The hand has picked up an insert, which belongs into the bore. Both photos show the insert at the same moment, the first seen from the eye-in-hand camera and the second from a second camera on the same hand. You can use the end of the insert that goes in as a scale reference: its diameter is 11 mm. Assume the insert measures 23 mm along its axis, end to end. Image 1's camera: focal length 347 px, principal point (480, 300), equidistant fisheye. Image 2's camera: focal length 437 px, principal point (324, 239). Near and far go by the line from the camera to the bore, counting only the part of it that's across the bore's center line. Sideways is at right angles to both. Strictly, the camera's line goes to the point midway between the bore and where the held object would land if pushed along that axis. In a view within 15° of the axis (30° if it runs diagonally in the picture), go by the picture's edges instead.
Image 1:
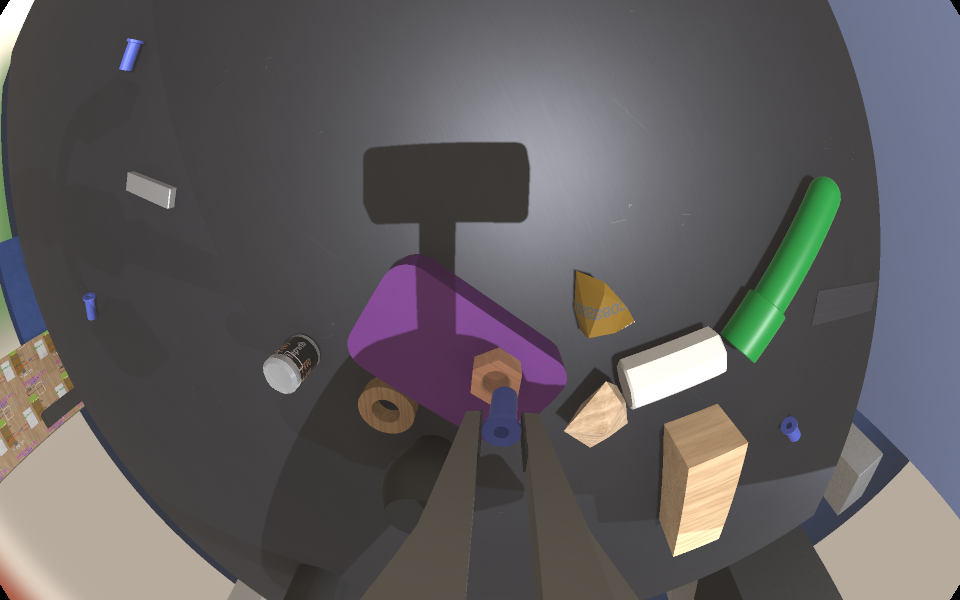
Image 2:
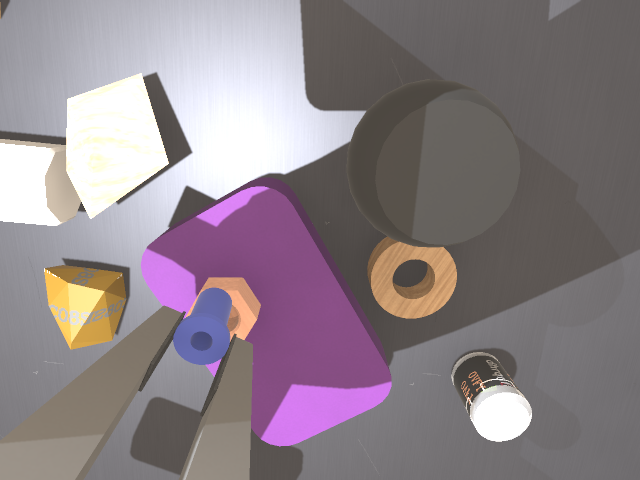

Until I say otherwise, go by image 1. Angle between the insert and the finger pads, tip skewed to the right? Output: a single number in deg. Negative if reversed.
+4
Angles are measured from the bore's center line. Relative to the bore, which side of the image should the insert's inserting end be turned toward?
Left
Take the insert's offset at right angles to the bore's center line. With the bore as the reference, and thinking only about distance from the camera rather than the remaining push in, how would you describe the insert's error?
Further from the camera than the target
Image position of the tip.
(504, 397)
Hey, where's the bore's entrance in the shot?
(495, 384)
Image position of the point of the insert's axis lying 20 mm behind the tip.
(501, 428)
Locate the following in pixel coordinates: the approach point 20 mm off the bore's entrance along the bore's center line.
(495, 413)
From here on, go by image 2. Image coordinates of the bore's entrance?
(220, 319)
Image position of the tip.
(214, 303)
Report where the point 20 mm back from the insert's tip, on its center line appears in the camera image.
(203, 336)
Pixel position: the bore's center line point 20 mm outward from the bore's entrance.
(206, 351)
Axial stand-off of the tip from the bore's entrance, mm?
1.9 mm
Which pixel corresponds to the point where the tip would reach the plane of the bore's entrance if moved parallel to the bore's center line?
(216, 300)
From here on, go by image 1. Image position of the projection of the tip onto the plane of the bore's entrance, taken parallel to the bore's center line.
(504, 394)
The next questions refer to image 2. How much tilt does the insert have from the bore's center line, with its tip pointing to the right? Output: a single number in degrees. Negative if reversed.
-4
